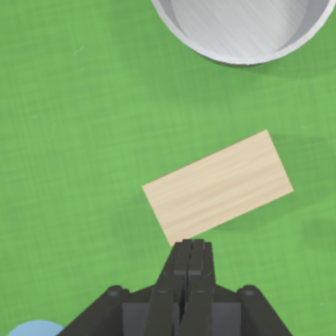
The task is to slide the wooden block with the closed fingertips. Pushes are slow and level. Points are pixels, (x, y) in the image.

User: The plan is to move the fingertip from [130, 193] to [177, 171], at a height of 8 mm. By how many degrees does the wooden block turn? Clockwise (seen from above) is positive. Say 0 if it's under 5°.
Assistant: 19
